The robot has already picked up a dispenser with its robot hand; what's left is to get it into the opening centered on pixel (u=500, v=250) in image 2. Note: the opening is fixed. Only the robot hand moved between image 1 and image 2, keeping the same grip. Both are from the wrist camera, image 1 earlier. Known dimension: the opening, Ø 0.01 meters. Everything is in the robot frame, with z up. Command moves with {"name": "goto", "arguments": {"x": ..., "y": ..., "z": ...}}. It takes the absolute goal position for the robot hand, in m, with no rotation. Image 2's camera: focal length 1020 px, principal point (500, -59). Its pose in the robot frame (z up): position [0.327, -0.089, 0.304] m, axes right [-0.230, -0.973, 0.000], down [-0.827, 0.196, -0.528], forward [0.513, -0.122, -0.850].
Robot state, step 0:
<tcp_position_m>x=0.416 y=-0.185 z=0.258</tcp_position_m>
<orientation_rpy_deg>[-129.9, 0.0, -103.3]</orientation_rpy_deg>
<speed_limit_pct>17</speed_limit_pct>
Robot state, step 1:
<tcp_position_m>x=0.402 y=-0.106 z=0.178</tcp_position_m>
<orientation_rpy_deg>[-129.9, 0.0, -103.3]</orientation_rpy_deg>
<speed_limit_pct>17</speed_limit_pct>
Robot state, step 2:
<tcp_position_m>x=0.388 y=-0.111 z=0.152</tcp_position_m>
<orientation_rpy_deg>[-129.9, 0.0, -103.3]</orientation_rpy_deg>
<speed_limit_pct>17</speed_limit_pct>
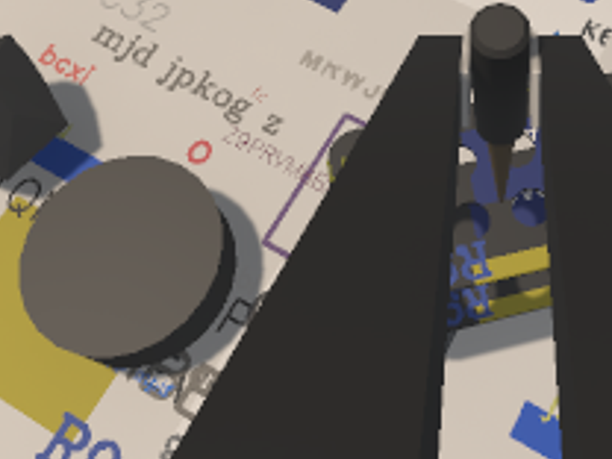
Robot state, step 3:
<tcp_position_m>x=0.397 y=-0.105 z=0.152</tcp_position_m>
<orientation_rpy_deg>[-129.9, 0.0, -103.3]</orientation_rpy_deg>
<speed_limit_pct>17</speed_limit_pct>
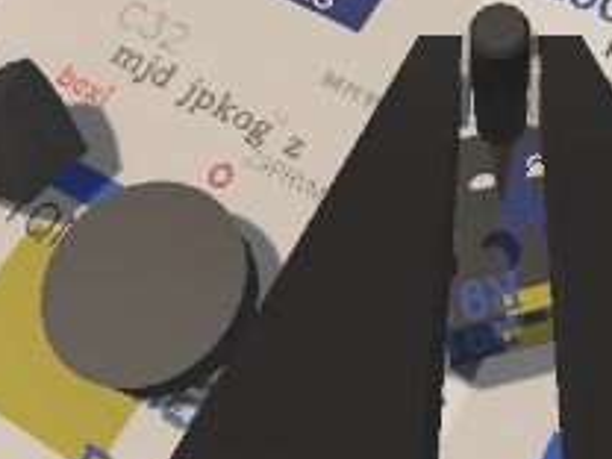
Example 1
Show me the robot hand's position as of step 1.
x=0.402 y=-0.106 z=0.178
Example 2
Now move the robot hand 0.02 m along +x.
{"name": "goto", "arguments": {"x": 0.417, "y": -0.105, "z": 0.152}}
